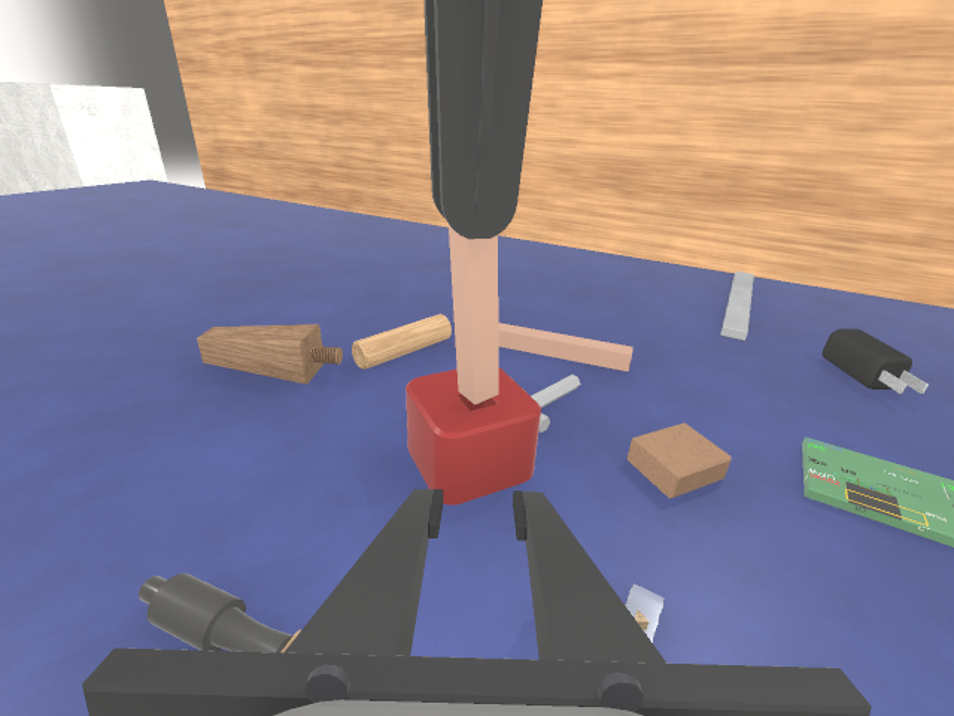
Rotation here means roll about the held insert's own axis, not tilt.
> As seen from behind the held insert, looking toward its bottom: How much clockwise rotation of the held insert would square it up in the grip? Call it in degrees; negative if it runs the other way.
+22
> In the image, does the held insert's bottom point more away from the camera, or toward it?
away
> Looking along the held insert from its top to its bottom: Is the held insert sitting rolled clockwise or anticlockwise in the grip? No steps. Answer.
anticlockwise
